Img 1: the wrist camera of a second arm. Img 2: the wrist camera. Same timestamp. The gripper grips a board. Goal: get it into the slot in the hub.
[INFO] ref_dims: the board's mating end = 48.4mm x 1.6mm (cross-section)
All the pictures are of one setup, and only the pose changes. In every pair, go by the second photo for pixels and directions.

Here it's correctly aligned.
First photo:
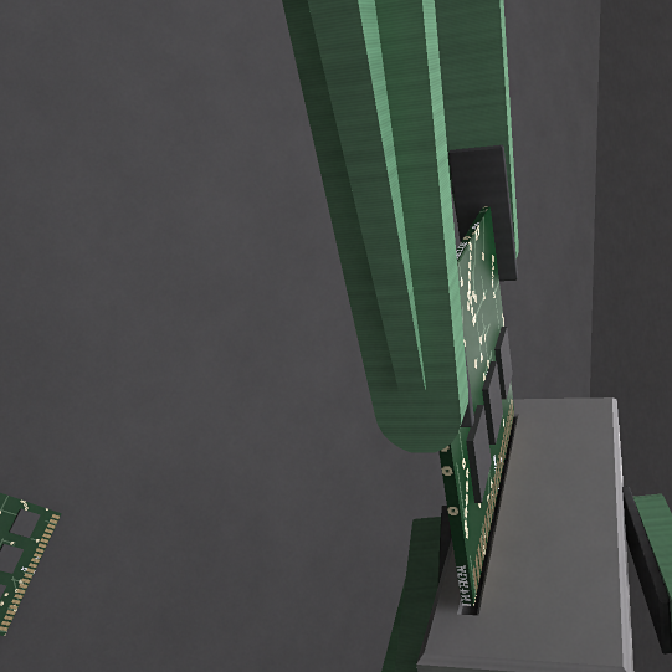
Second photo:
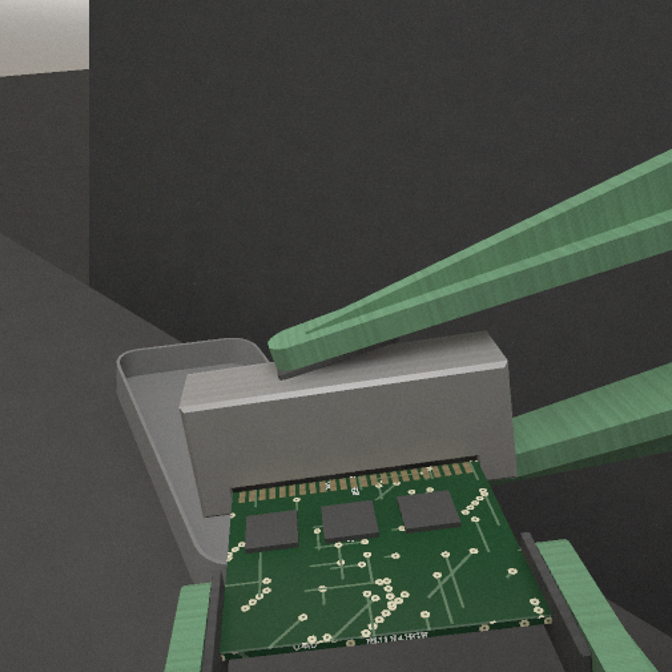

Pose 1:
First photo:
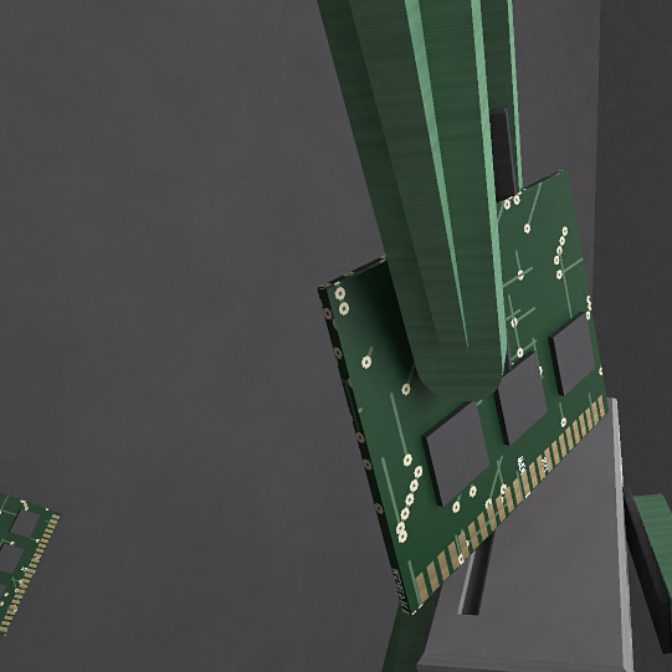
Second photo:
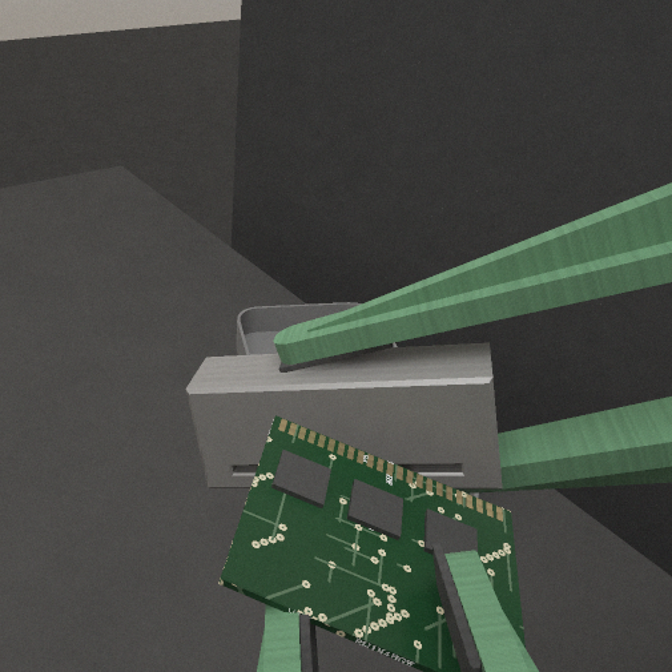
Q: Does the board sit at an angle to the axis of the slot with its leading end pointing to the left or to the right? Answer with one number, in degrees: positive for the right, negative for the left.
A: -1

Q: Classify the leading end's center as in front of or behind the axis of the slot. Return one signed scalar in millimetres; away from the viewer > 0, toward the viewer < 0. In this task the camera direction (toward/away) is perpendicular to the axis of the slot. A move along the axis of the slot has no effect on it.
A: -9.5

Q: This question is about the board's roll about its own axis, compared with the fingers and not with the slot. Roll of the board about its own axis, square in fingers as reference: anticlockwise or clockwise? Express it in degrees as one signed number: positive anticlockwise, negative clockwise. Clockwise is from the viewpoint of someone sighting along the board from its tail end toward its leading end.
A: -28

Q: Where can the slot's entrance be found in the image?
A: (341, 469)

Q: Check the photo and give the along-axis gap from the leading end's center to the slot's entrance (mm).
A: 8.2 mm

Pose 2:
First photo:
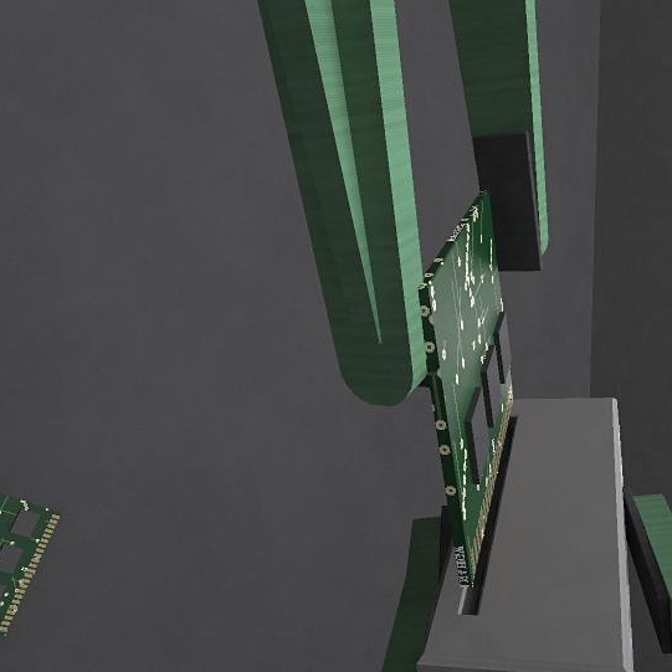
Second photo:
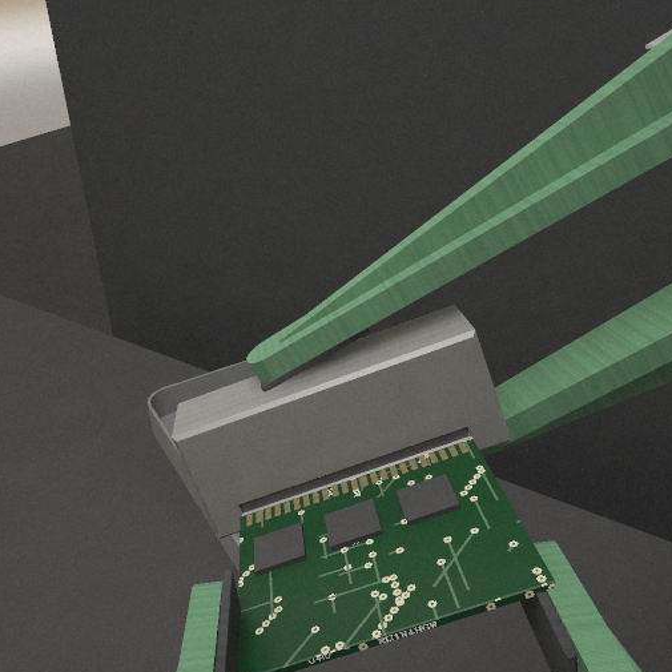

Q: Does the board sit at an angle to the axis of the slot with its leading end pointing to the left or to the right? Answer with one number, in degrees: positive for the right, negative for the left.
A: 0

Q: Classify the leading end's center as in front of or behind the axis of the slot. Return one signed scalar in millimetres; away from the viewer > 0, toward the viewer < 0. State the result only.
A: -0.1

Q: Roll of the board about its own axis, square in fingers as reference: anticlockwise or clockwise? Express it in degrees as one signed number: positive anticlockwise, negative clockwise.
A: 12

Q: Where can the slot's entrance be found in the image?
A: (353, 472)

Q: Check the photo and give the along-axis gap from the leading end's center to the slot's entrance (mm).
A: 3.6 mm
